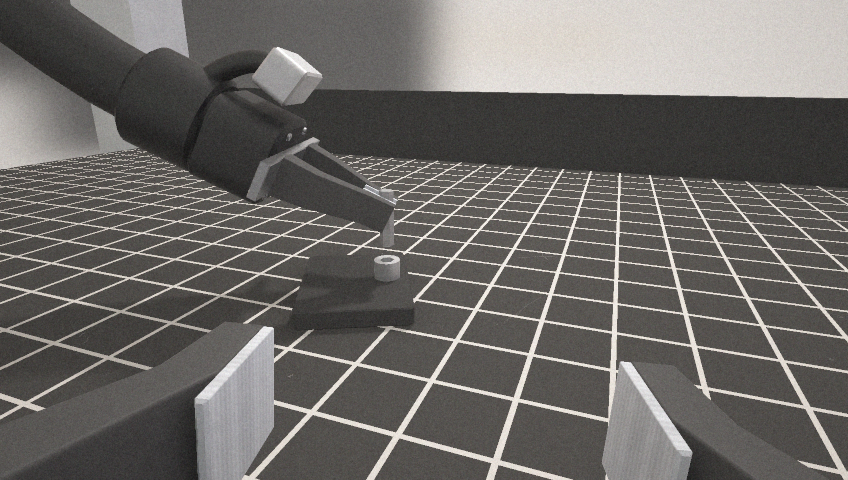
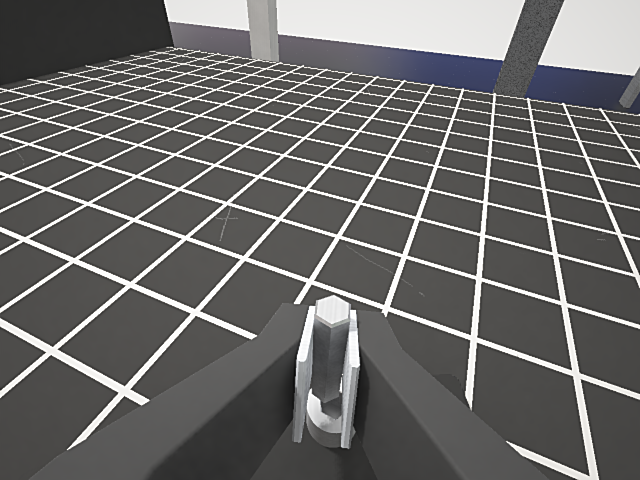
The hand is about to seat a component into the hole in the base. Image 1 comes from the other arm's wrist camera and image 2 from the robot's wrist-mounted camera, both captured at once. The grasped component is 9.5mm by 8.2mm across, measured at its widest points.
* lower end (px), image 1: (387,245)
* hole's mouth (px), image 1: (386,259)
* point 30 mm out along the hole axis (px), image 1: (386,217)
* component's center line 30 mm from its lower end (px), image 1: (386,202)
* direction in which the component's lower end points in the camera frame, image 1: [0.00, 0.95, 0.32]
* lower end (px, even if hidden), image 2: (325,388)
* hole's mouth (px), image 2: (334,403)
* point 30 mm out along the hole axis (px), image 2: (341,353)
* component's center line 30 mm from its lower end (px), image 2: (330,330)
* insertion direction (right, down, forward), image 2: [-0.03, 0.76, 0.65]
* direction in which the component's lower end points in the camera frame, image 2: [-0.03, 0.76, 0.65]
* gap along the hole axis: 9.3 mm
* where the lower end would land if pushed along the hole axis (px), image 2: (324,401)
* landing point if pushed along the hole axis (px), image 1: (387,257)
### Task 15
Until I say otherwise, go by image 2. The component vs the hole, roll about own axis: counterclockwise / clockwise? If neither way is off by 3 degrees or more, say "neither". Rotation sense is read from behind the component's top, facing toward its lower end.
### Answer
clockwise
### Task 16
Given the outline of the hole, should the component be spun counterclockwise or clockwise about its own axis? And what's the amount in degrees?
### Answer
counterclockwise, 9 degrees
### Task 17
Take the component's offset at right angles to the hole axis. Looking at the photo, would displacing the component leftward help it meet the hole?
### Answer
No
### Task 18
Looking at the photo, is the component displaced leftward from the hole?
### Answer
Yes
